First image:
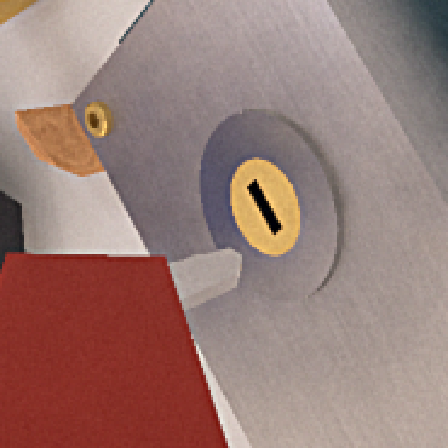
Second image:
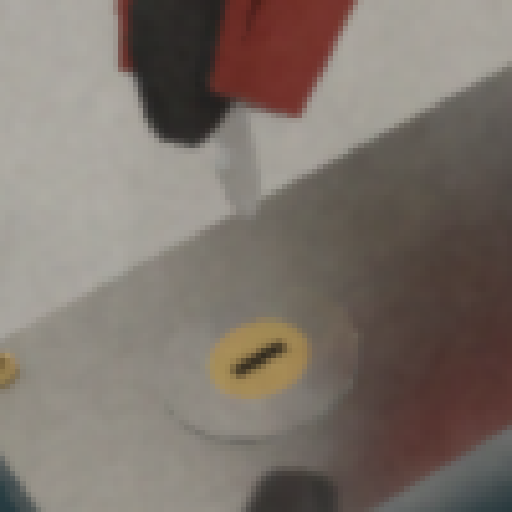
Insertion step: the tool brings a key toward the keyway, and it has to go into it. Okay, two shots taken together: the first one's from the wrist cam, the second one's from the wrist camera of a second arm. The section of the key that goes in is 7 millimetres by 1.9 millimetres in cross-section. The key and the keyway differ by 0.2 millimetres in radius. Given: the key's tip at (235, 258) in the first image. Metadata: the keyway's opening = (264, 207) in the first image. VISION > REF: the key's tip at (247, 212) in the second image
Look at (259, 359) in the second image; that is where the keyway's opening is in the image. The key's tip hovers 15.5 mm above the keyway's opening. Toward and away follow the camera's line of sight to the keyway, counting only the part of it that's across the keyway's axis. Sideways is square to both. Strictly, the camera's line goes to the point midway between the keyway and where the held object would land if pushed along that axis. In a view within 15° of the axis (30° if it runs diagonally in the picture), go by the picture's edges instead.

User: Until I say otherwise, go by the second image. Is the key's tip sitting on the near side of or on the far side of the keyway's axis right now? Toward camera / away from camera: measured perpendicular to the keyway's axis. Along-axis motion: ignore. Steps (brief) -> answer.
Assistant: The second image: tip at (247, 212), keyway at (259, 359)
The first image: tip at (235, 258), keyway at (264, 207)
Let g be the gap along the axis, d the offset away from the second image's camera, and s the offset to the right in the second image
s ≈ 4.5 mm
In the second image it looks 17.9 mm out along the axis: 0.67 g + 0.74 d - 0.01 s = 17.9
In the first image it looks 5.3 mm out along the axis: 0.76 g - 0.65 d + 0.01 s = 5.3
Solving: g = 15.6 mm, d = 10.1 mm
Answer: Far side

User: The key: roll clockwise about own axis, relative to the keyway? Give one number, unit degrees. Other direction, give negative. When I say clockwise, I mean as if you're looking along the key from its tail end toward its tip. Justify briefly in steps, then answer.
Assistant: Across its tip, its midline runs from (240, 211) to (254, 214)
Matched to the keyway, that would run from (243, 208) to (251, 216)
So it's rolled about 37° counterclockwise
Answer: -37

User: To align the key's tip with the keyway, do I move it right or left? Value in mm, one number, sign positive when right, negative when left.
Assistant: -4.5

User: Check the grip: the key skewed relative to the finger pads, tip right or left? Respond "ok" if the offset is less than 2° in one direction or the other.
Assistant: ok

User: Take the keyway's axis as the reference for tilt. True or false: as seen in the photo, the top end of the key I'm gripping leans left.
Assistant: False

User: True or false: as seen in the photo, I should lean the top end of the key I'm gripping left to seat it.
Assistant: True
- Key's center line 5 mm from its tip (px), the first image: (204, 272)
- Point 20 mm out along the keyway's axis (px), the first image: (146, 248)
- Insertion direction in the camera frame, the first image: [0.80, -0.26, 0.55]
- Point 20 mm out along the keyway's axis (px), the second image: (222, 253)
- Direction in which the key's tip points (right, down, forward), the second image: [0.02, 0.65, 0.76]
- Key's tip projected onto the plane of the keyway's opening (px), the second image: (274, 293)
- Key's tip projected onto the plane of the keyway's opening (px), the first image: (327, 224)

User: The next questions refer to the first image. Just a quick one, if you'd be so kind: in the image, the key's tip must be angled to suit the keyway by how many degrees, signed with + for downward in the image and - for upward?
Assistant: +4°

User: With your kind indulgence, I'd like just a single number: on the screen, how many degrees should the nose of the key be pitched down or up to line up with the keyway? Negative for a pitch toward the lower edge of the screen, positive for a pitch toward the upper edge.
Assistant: -4°
